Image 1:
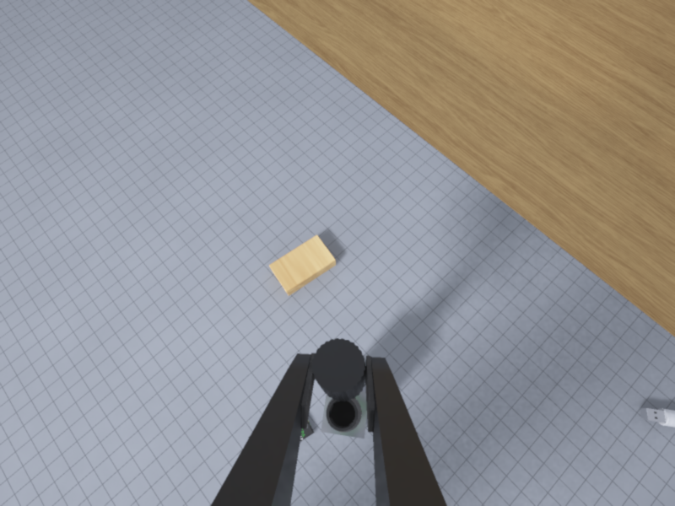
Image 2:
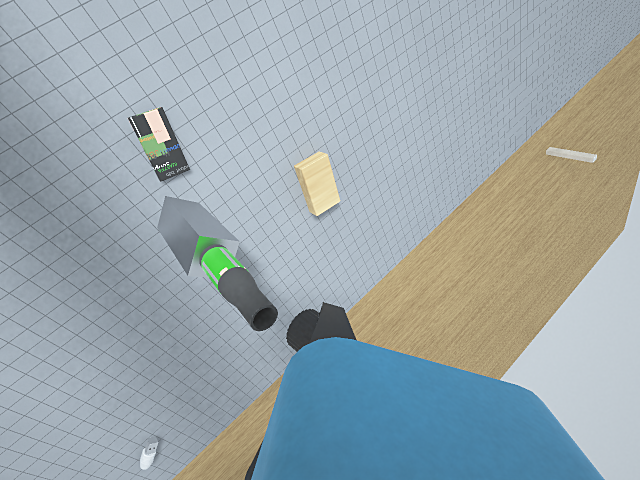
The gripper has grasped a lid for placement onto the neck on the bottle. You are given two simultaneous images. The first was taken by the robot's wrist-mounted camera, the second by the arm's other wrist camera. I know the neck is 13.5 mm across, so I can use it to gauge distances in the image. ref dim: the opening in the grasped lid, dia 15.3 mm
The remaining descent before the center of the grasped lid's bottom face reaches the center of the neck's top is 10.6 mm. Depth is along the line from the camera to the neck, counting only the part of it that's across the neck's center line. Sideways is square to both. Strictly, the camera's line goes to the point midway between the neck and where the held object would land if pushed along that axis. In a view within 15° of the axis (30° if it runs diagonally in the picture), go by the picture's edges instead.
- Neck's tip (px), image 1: (342, 413)
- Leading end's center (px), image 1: (342, 376)
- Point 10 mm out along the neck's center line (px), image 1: (341, 414)
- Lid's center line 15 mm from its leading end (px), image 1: (339, 368)
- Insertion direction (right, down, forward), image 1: [0.04, 0.36, 0.93]
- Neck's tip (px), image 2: (264, 318)
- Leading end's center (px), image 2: (303, 328)
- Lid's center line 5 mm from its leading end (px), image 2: (310, 333)
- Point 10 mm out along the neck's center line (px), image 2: (275, 331)
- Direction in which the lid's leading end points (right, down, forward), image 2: [-0.67, -0.32, 0.67]
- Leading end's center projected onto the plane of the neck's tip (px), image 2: (291, 315)
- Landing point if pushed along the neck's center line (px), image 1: (343, 378)
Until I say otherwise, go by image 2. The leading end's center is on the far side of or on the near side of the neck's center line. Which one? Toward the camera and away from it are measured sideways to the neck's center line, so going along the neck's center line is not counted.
Far side
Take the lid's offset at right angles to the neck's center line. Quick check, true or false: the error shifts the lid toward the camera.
False
